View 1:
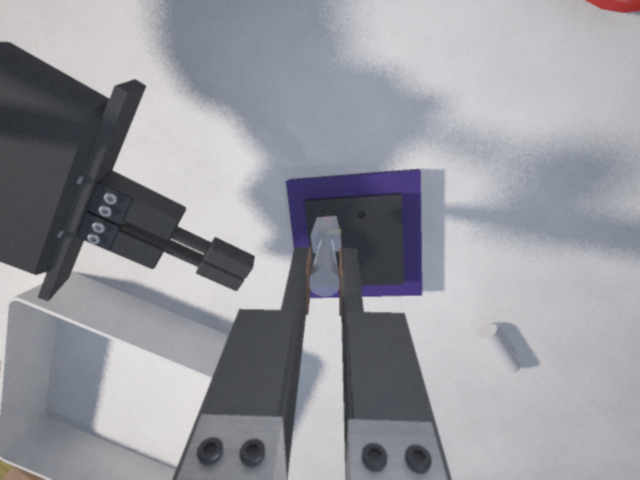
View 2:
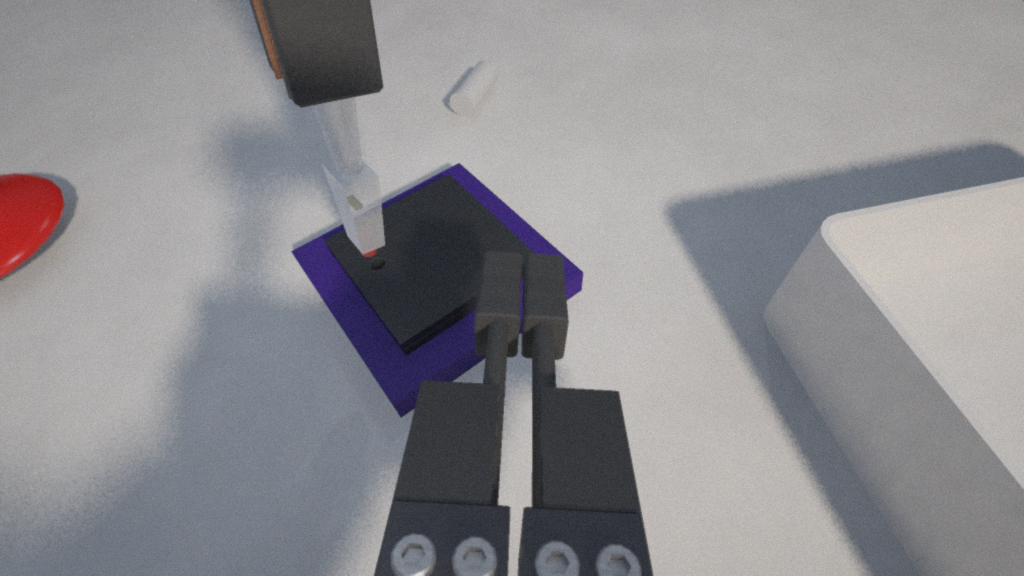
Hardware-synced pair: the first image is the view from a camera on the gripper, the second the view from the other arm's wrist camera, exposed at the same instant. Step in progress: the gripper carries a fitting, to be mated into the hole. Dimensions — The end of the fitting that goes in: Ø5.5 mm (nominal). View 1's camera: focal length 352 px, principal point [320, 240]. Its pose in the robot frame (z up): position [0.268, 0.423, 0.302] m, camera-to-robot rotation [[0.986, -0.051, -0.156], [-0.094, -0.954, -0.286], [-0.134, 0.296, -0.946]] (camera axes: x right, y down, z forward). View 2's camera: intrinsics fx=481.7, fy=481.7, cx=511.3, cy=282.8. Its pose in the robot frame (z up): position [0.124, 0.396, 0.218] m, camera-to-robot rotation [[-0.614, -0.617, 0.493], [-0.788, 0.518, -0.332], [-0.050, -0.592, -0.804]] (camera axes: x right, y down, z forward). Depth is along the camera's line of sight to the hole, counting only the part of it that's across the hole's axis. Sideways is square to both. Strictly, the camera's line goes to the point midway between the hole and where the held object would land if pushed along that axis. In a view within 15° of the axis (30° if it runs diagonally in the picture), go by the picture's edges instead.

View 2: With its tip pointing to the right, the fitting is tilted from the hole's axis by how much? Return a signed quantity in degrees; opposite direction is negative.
-8

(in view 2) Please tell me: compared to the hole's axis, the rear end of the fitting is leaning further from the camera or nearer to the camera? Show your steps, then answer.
If it were straight, the fitting would be seen about 44° from end-on
It's seen about 51° from end-on
Its rear end leans 51 - 44 = 7° further from the camera, so its tip points nearer to the camera
So: Further

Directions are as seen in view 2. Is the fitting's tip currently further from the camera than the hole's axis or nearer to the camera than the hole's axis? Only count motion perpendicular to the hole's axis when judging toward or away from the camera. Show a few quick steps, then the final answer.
View 2: tip at [368, 251], hole at [377, 263]
View 1: tip at [327, 219], hole at [362, 214]
Let g be the gap along the axis, d the offset away from view 2's camera, and s the offset to the right in view 2
s ≈ -1.1 mm
In view 2 it looks 4.8 mm out along the axis: 0.68 g + 0.74 d = 4.8
In view 1 it looks -20.4 mm across the axis (right is positive): 1.0 d - 0.04 s = -20.4
Solving: g = 29.3 mm, d = -20.4 mm
So: Nearer
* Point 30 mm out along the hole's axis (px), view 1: [361, 226]
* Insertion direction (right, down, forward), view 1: [0.13, -0.30, 0.95]
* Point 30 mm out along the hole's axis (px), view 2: [354, 211]
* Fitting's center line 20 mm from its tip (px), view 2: [357, 201]
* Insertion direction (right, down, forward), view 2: [0.05, 0.59, 0.80]
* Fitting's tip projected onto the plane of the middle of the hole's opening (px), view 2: [390, 301]
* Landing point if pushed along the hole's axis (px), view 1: [332, 209]

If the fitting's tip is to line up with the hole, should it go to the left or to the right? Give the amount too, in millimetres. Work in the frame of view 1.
20.2 mm right
